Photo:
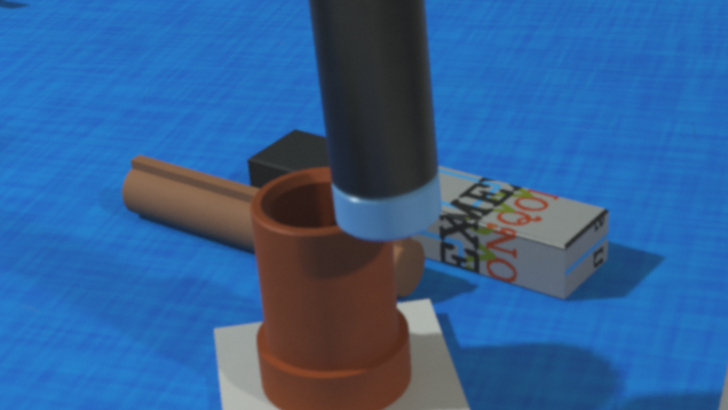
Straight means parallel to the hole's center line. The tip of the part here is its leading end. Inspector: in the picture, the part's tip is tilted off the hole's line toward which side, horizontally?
Right
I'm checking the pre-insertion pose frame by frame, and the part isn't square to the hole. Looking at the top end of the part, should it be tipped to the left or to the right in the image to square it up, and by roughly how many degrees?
To the right, about 2°
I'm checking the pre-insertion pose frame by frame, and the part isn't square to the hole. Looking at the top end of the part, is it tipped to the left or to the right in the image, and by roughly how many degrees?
To the left, about 2°
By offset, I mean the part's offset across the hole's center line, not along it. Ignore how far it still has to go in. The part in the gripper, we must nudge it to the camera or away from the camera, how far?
Away from the camera, 15 mm.
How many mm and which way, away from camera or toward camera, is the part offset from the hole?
15 mm toward the camera.
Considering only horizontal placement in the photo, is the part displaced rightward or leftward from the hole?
It's displaced rightward.
